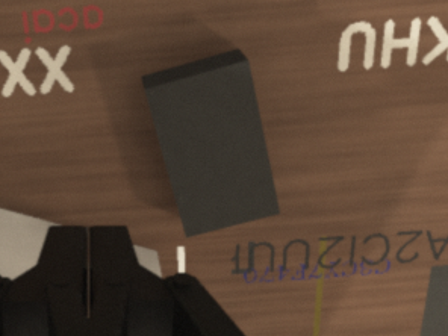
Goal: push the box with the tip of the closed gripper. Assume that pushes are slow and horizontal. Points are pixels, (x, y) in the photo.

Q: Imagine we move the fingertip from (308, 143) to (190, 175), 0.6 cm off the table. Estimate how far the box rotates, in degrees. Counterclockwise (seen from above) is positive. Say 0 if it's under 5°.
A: -45
